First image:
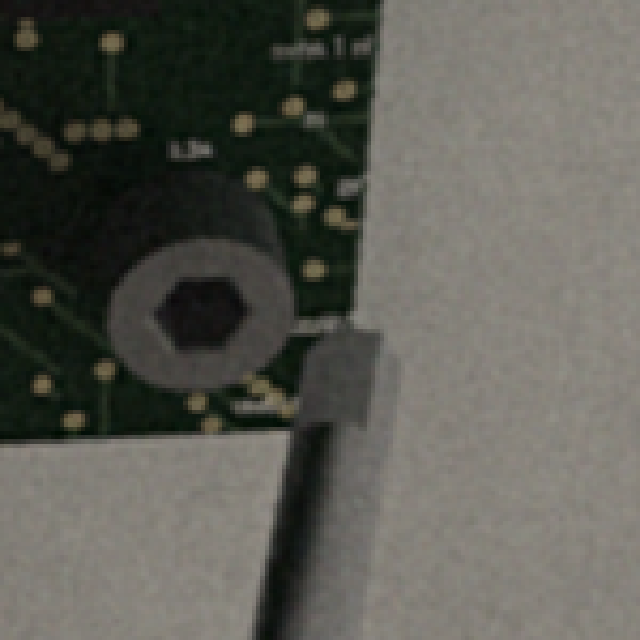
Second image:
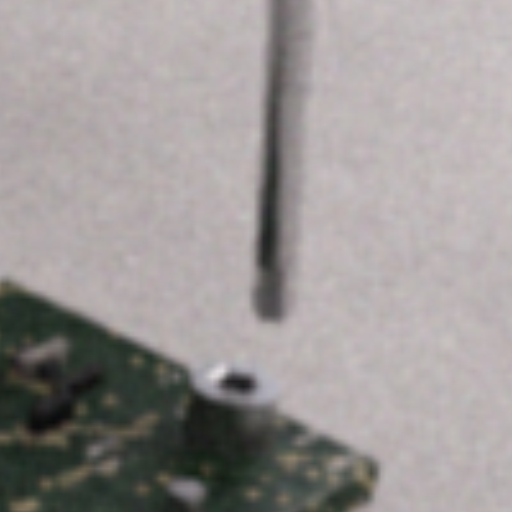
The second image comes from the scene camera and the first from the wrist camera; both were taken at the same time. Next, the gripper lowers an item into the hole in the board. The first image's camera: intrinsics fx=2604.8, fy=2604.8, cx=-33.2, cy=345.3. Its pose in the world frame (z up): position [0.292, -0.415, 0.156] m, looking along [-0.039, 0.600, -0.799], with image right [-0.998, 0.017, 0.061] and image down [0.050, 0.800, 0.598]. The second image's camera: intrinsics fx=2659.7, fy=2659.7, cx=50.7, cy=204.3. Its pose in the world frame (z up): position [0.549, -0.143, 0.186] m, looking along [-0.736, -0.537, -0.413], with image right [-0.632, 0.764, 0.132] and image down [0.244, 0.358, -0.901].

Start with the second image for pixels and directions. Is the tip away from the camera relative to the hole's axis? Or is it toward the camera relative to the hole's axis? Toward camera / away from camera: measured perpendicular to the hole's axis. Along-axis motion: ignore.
away

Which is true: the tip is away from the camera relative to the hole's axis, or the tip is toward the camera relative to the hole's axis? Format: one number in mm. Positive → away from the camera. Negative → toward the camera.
8.5

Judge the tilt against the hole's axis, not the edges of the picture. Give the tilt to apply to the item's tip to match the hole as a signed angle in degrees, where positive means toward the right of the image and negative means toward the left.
-5°

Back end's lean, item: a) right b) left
b

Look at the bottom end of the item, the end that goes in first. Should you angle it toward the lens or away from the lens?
toward

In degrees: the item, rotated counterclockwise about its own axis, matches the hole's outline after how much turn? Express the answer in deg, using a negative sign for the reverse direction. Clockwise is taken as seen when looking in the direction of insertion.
0
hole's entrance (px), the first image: (201, 316)
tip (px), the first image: (355, 357)
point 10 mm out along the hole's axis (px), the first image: (222, 408)
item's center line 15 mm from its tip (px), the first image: (327, 515)
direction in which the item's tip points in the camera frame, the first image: [0.23, -0.63, 0.74]
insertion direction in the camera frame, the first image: [-0.06, -0.60, 0.80]
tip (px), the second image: (273, 312)
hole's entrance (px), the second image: (236, 381)
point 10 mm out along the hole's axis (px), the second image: (248, 317)
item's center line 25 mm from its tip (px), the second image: (281, 172)
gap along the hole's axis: 7.4 mm
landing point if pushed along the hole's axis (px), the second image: (264, 358)
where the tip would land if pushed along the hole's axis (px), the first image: (335, 291)

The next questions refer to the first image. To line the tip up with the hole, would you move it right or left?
left

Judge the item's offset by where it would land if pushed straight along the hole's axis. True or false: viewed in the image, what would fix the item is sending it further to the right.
False
